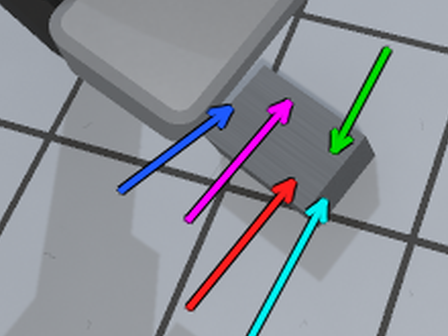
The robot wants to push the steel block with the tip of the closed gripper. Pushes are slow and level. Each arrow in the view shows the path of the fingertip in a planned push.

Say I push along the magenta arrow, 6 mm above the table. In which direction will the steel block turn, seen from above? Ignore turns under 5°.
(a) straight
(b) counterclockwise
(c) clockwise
c
